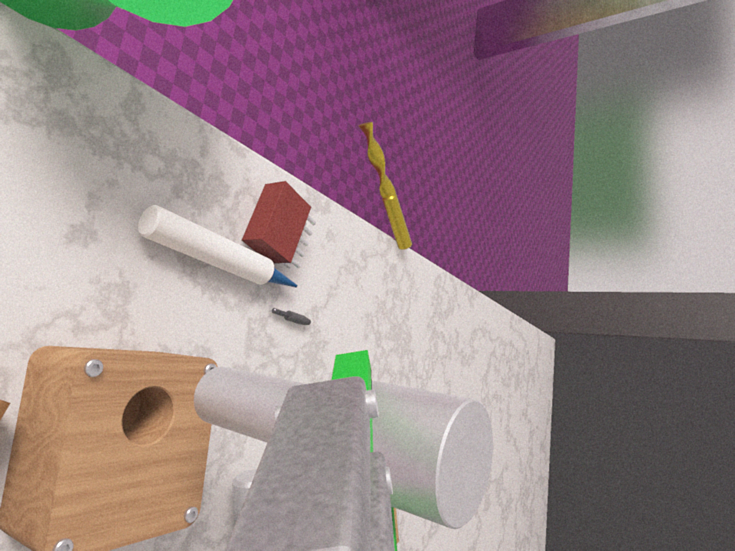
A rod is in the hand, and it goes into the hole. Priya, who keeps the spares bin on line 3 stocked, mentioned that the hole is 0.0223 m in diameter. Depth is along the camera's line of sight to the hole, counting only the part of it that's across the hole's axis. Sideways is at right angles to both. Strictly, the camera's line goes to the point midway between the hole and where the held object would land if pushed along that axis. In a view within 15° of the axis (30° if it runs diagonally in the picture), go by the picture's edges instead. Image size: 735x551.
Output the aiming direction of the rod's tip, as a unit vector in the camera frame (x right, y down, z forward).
[-0.79, -0.02, 0.61]
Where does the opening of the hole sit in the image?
(149,415)
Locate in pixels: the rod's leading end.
(215,393)
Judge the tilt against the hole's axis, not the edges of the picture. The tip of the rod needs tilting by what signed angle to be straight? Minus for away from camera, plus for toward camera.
+3.4°
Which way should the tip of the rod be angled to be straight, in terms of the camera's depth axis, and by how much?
Toward the camera, 3.4°
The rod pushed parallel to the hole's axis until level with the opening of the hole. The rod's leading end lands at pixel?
(161,383)
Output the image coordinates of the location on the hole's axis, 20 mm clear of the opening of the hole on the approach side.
(181,423)
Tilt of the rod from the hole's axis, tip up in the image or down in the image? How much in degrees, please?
Up, 3.0°
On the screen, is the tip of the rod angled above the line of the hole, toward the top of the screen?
Yes
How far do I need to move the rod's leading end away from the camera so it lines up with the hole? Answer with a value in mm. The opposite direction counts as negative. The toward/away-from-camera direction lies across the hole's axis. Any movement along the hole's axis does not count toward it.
-1
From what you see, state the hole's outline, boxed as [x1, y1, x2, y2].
[123, 387, 174, 444]
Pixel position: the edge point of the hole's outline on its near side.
(125,411)
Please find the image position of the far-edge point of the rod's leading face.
(232,398)
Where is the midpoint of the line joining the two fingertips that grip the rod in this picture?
(364,418)
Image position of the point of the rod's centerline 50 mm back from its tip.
(313,420)
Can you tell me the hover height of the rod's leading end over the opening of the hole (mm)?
33 mm
